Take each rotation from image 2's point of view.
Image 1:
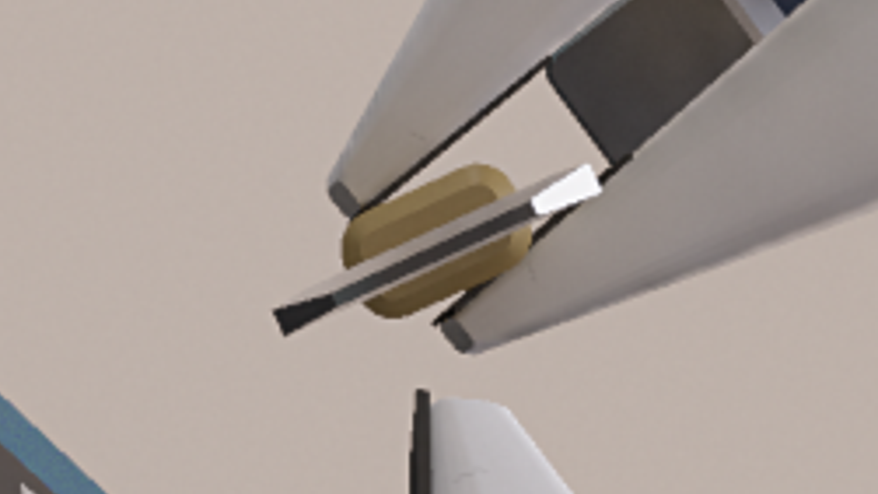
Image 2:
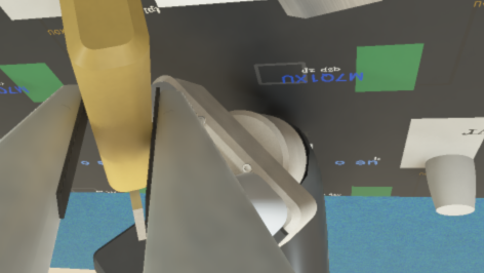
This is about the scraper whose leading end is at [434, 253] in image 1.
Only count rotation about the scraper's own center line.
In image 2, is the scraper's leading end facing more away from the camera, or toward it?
Away
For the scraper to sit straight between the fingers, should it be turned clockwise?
Yes
